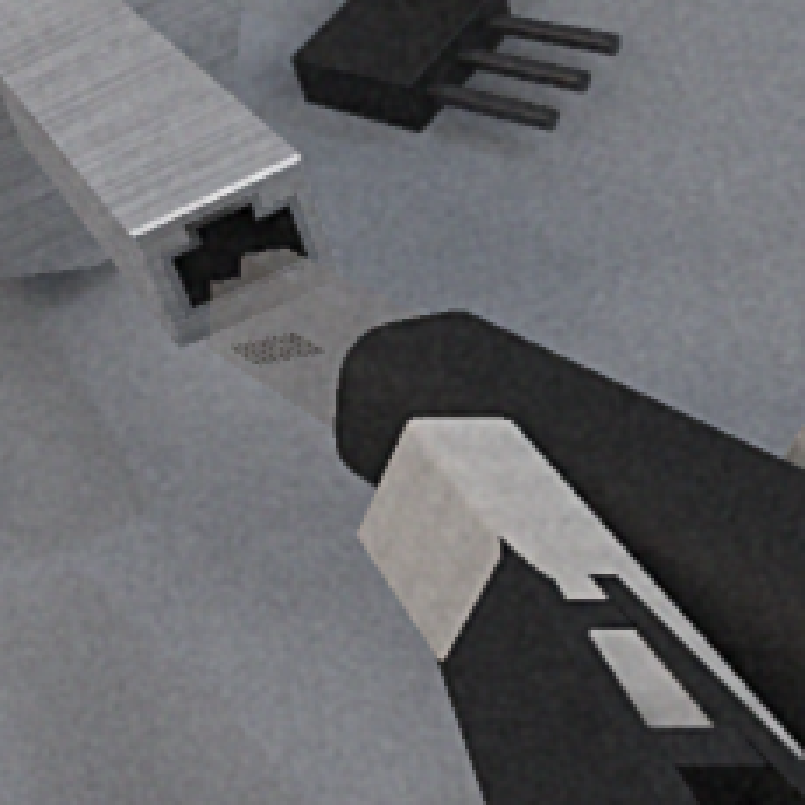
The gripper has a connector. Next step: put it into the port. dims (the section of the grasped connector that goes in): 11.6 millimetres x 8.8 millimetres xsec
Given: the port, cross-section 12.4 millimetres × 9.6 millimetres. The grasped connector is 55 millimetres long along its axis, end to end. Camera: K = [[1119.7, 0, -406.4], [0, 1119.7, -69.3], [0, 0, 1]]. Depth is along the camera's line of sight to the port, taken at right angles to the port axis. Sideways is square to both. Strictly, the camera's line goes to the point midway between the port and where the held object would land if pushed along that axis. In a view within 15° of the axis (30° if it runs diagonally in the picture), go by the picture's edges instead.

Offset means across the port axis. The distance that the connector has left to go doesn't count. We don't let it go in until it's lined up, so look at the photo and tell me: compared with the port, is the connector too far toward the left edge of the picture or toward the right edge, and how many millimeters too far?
Toward the left edge, 1.7 mm
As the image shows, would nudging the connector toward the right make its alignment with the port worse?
No
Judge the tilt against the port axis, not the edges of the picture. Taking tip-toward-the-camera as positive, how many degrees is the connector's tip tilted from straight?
-2 degrees
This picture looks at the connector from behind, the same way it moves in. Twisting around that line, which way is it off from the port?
Clockwise.
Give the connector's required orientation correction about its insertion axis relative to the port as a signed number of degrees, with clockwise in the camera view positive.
-29°
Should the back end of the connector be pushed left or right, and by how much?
Left, 17°
